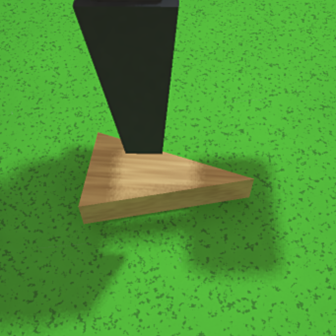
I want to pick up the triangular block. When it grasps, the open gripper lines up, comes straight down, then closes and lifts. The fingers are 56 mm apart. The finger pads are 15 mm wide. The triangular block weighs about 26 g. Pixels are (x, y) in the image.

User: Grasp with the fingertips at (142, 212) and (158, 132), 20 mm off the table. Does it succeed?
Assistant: No
